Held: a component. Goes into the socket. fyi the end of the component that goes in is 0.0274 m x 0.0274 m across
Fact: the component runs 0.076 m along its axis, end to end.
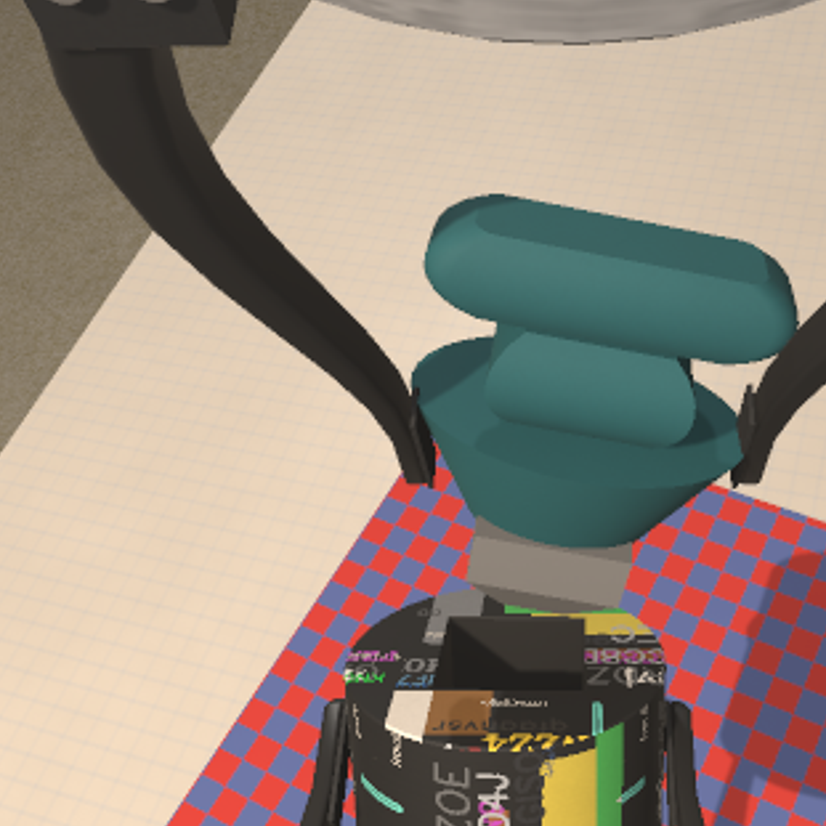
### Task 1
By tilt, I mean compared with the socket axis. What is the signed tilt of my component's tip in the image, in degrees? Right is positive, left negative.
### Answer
-11°
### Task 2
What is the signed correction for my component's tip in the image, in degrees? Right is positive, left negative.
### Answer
11°
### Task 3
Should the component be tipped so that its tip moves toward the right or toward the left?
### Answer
Its tip should move toward the right.
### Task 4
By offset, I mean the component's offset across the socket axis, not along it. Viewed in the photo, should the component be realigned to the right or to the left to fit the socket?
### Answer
Left
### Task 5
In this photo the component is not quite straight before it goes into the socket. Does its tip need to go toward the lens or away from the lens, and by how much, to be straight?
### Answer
Toward the lens, 19°
